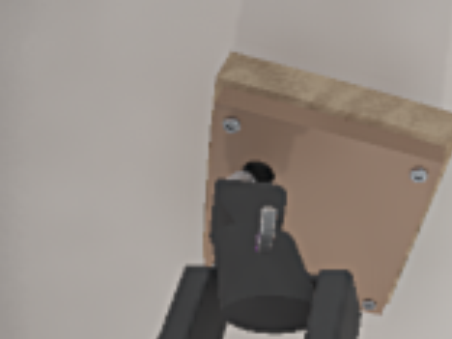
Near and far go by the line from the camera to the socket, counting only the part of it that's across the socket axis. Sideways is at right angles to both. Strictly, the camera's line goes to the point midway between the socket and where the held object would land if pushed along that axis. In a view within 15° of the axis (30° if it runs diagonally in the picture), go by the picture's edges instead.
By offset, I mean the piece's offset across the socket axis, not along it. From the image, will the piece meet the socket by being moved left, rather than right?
No
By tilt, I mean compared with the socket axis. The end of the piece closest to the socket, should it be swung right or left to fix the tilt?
It should be swung right.
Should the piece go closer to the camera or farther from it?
Closer
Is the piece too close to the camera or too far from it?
Too far
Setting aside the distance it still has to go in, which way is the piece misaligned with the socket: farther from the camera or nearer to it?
Farther
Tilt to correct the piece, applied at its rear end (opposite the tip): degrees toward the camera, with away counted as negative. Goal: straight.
-29°
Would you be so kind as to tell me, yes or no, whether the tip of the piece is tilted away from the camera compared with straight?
Yes
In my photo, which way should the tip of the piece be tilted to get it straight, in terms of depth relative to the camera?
Toward the camera
